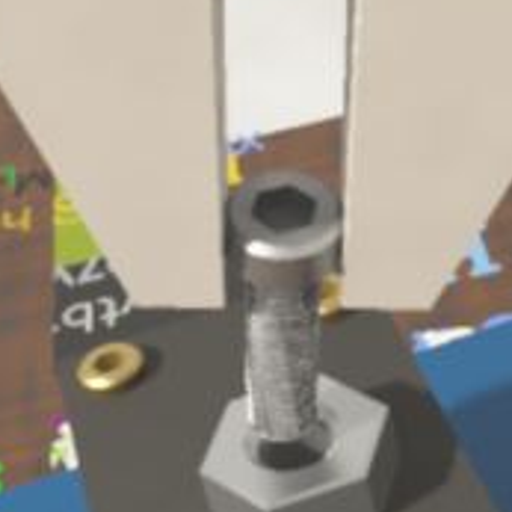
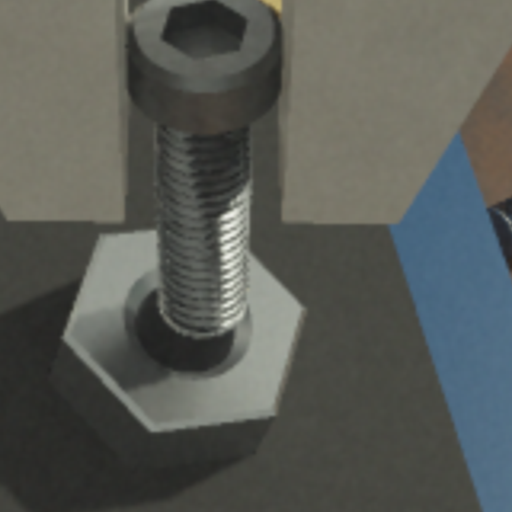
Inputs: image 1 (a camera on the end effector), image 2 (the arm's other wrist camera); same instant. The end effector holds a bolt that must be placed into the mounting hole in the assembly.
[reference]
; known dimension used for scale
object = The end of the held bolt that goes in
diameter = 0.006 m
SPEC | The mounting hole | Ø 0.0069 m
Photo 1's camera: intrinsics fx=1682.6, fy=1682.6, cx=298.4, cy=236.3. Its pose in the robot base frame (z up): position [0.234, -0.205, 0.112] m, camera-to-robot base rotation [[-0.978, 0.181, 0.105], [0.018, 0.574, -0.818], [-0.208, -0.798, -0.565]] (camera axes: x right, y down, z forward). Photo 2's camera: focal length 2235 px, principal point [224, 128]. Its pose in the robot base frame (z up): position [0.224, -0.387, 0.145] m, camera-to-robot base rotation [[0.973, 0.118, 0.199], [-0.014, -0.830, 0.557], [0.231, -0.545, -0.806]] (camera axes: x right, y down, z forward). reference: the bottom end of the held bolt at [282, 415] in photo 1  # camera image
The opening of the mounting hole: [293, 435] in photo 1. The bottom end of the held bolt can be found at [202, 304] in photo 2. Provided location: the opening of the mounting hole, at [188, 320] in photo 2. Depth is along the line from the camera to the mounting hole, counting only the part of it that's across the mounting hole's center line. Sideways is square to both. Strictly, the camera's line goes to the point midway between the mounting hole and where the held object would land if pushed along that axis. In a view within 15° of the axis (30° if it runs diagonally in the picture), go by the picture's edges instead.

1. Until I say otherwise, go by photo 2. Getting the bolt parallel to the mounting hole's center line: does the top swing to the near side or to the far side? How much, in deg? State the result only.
5.4 deg to the near side
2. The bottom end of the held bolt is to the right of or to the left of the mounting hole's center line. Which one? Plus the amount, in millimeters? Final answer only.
0.4 mm right
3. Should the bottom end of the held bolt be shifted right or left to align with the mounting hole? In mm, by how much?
0.4 mm left
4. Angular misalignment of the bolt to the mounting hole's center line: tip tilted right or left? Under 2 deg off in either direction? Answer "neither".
Right
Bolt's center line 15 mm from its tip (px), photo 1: [283, 297]
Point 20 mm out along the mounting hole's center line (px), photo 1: [240, 251]
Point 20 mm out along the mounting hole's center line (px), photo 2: [261, 160]
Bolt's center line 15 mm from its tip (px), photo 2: [203, 147]
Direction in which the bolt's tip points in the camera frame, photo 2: [-0.01, 0.70, 0.71]
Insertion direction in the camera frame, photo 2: [-0.23, 0.54, 0.81]
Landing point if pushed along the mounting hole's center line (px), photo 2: [194, 321]
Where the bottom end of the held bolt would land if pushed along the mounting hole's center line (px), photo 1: [288, 435]
